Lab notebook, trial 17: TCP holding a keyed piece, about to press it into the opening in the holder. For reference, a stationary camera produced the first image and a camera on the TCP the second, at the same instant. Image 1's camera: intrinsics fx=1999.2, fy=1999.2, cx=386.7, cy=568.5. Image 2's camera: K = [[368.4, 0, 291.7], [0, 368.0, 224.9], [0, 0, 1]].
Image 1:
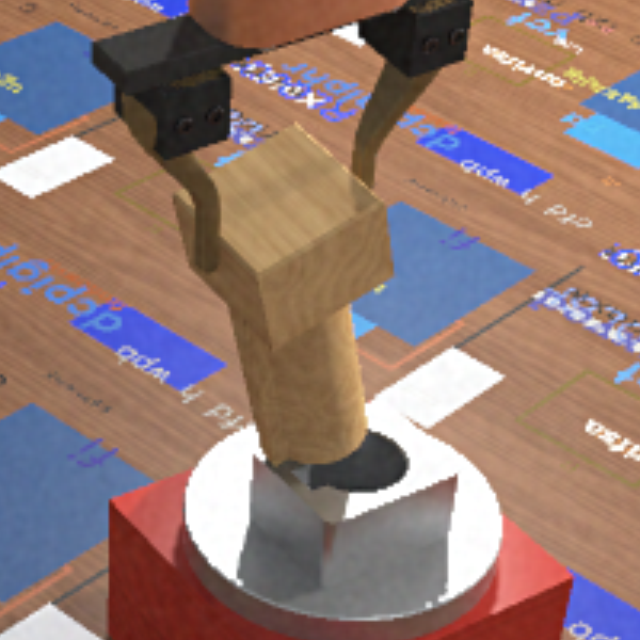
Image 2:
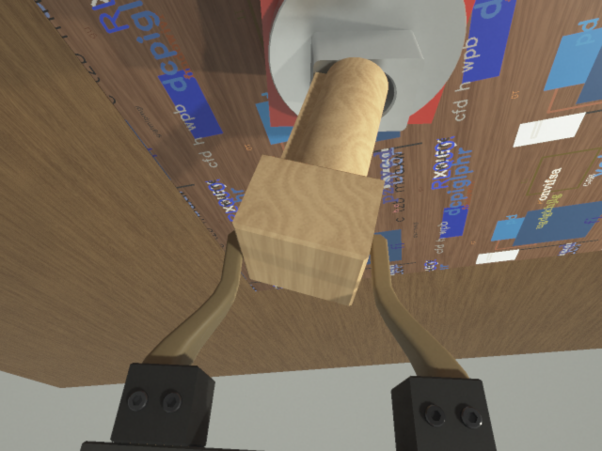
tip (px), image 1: [319, 426]
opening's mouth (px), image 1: [357, 459]
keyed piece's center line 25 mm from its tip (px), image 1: [309, 368]
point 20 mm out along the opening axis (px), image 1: [363, 402]
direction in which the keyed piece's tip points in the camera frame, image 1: [0.09, 0.57, 0.82]
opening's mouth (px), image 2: [363, 98]
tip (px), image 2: [355, 86]
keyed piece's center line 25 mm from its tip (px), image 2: [343, 126]
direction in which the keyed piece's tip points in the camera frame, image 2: [0.28, -0.82, 0.49]
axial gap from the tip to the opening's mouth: 6.4 mm
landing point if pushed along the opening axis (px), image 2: [354, 77]
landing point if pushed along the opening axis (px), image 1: [318, 444]

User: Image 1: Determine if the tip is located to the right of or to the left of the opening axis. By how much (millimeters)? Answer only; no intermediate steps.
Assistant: 11.3 mm left

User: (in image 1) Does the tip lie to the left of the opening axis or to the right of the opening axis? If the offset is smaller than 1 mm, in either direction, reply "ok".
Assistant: left

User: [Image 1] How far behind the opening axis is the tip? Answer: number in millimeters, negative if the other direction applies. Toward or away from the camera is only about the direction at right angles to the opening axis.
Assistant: 4.8

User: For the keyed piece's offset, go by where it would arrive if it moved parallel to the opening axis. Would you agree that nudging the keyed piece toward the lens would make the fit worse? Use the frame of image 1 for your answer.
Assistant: No

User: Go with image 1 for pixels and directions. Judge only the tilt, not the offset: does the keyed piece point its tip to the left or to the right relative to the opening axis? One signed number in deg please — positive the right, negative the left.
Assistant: 10

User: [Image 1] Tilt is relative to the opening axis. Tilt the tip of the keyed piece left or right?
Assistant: Left

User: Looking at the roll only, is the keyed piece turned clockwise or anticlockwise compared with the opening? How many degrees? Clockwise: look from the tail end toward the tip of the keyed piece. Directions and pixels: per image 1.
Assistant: 0°

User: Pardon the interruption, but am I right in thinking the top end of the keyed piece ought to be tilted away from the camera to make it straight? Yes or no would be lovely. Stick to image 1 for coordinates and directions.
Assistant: Yes

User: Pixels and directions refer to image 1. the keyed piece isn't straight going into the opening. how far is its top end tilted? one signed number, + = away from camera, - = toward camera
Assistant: -15°
